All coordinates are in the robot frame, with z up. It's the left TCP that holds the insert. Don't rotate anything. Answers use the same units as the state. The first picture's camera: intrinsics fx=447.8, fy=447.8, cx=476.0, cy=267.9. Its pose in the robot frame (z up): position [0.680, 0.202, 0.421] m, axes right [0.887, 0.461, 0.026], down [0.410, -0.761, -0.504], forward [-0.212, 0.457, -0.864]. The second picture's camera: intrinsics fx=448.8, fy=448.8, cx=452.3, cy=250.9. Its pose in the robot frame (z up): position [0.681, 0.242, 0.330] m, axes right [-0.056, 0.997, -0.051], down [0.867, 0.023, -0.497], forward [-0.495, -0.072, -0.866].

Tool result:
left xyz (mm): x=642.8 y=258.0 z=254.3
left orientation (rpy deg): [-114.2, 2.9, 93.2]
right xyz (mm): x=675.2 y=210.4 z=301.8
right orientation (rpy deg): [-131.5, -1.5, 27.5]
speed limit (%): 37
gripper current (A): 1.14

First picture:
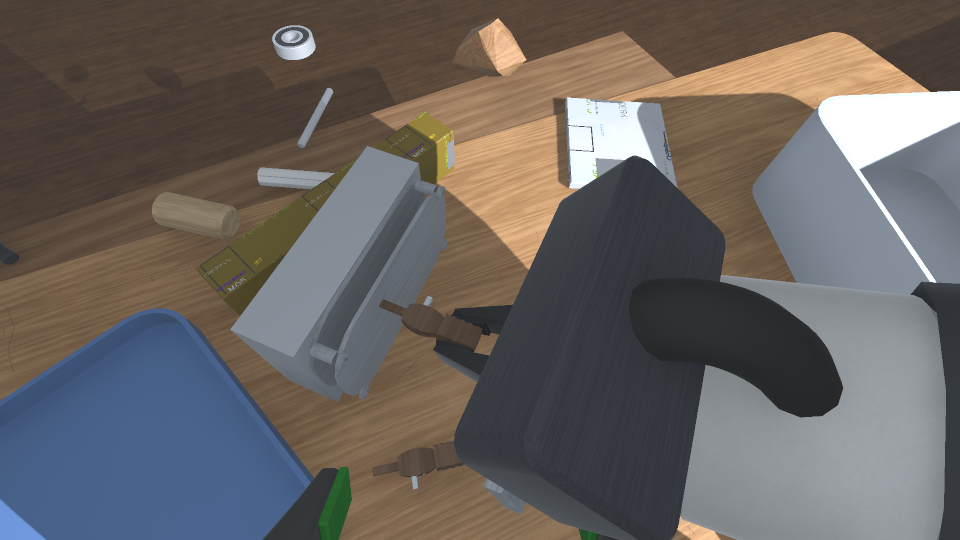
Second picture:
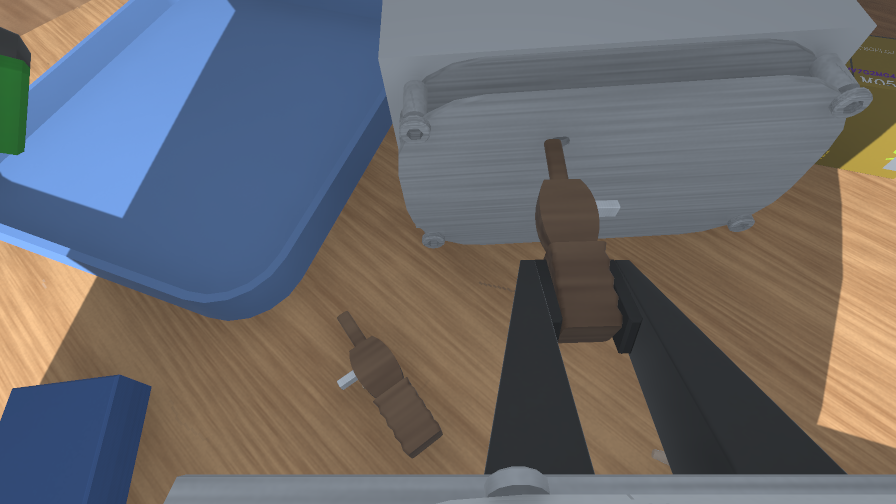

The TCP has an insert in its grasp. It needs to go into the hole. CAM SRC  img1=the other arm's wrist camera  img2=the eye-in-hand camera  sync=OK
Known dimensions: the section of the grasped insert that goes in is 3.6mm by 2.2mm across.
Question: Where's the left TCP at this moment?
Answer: x=642.8 y=258.0 z=254.3

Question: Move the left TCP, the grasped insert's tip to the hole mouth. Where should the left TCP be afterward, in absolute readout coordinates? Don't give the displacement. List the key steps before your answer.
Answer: Now at x=642.8 y=258.0 z=254.3
Move by x=-0.3 y=1.6 z=-0.2
x: 642.8 - 0.3 = 642.5
y: 258.0 + 1.6 = 259.6
z: 254.3 - 0.2 = 254.1
Answer: x=642.5 y=259.6 z=254.1

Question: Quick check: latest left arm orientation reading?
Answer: [-114.2, 2.9, 93.2]

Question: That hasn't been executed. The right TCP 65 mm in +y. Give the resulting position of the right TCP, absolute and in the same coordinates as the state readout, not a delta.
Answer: x=675.2 y=275.4 z=301.8
